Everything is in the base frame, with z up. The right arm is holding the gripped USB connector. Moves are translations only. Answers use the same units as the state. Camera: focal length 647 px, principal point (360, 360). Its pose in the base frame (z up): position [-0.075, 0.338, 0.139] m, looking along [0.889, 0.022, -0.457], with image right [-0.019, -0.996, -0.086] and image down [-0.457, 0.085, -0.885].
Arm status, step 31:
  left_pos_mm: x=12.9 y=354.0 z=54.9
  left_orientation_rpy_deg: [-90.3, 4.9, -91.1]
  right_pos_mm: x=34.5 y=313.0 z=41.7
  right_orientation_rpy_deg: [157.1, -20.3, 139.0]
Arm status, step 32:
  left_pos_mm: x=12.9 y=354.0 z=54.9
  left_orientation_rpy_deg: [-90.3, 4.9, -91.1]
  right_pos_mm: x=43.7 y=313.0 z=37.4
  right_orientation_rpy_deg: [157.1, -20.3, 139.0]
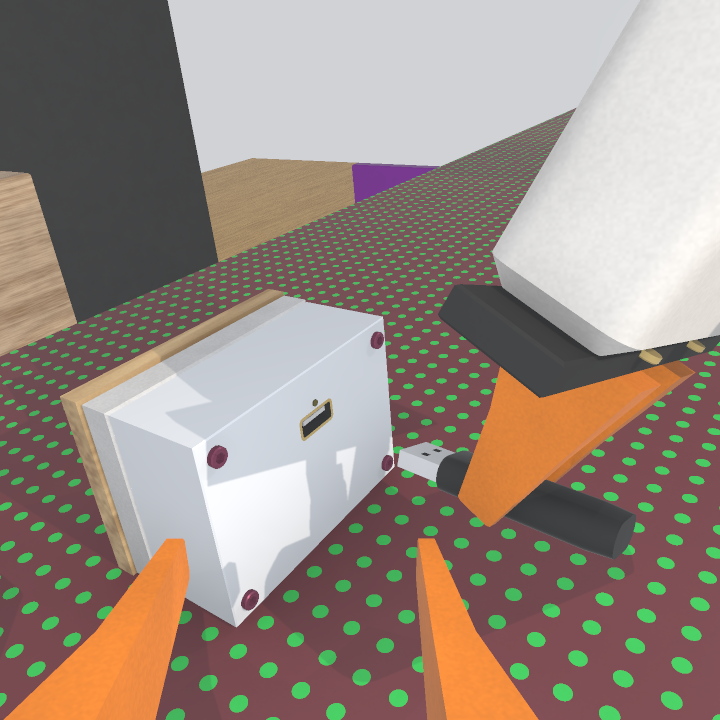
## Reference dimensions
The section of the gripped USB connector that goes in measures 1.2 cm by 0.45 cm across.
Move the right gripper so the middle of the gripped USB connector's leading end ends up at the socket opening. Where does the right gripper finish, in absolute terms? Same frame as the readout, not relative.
x=61.6 y=337.9 z=38.9
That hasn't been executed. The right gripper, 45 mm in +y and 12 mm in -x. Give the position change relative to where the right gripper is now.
x=-12.0 y=45.0 z=0.0
